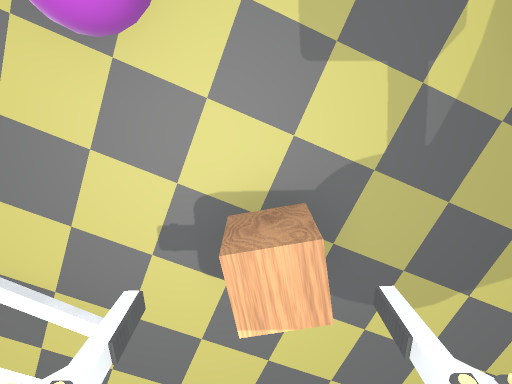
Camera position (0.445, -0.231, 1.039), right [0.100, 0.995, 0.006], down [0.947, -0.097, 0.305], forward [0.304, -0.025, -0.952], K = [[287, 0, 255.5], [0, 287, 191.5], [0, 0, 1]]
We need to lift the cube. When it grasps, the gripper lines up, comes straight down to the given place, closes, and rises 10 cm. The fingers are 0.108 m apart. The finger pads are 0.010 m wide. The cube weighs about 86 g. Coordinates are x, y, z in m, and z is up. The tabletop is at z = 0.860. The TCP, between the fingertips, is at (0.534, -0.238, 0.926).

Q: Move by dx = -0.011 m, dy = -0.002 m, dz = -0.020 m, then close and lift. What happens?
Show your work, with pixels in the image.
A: Open fingertips: (149, 257) and (355, 253)
Their height above the table: 0.046 m
Way in: clear.
The fingers overlap it by 0.007 m from their tips.
Width at the pads: 0.054 m
Once gripped, the pads press on it about 5° from head-on.
Weight: about 86 g
Center of mass: (275, 264), 0.019 m horizontally from the middle of where it's gripped
The pads can hold that.
Answer: It's held firmly, and lifts cleanly.

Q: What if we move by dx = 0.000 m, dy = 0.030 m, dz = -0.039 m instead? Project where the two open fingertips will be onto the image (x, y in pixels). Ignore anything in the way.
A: (218, 252) and (399, 248)

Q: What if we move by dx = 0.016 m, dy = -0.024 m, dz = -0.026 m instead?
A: (126, 296) and (314, 293)

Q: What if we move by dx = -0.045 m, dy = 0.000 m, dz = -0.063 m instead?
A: (165, 173) and (336, 170)
